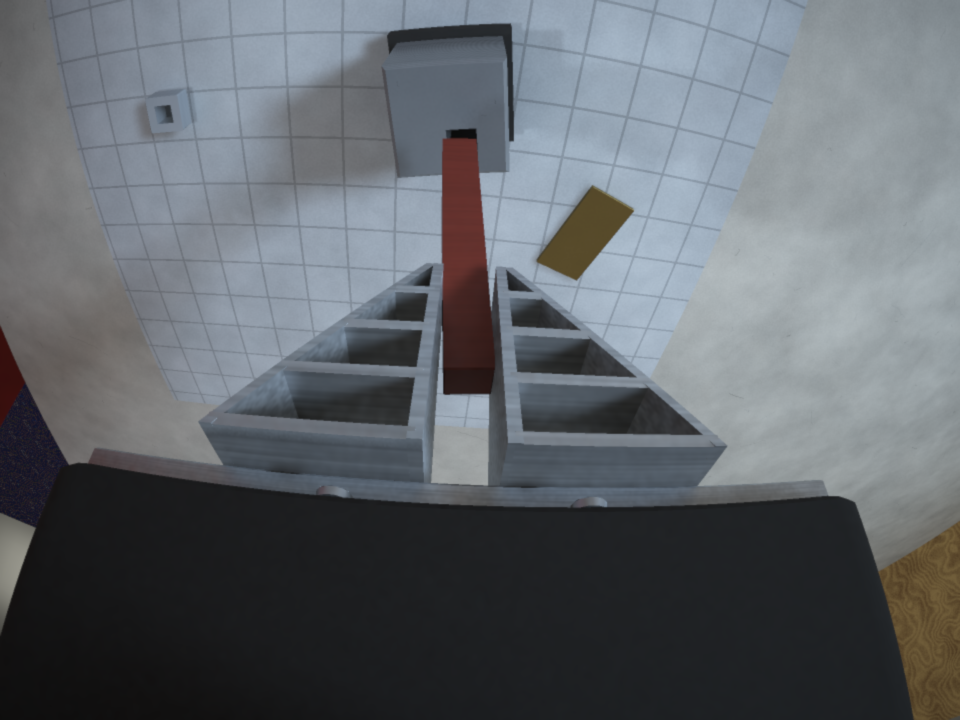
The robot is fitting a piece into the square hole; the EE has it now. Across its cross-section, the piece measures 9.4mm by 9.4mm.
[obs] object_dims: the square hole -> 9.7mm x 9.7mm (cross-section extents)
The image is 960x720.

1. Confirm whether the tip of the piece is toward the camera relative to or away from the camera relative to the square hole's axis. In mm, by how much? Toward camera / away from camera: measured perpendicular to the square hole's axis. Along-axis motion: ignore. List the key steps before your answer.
Tip at [458, 151], square hole at [462, 142]
Gap along the axis ≈ 17.4 mm
Pushed straight in, it lands at [460, 129]
Its miss has a component of 13.1 px toward the camera
Scale that way ≈ 2.85 px/mm
Offset = 13.1 / 2.85 = 4.6 mm
So: 4.6 mm toward

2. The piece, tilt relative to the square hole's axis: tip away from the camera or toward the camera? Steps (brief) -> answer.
Tip at [458, 151]
50 mm back along its center line: [463, 277]
If it were straight, that would be at [450, 250]
The difference has a component of 28.6 px away from the camera
At about 3.78 px/mm, that's 28.6 / 3.78 = 7.6 mm
Its rear end leans asin(7.6 / 50) = 9° that way, so its tip points toward the camera
So: Toward

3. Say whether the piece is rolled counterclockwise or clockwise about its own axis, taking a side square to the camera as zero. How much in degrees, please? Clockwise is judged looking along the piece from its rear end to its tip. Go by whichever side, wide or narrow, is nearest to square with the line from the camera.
4° clockwise

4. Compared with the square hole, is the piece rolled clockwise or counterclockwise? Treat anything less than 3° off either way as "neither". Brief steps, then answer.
Across its tip, its midline runs from [442, 151] to [475, 152]
Matched to the square hole, that would run from [442, 152] to [475, 150]
So it's rolled about 6° clockwise
So: Clockwise

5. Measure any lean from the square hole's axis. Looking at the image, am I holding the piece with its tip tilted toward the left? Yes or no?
Yes

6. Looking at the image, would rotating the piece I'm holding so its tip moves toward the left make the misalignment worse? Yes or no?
Yes

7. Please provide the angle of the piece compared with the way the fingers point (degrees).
10

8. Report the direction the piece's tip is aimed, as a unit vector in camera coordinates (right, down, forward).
[-0.05, -0.83, 0.56]

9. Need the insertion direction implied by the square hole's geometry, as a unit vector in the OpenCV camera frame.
[0.00, -0.73, 0.68]

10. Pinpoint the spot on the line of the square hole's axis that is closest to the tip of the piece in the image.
[460, 165]

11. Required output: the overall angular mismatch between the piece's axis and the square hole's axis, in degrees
9
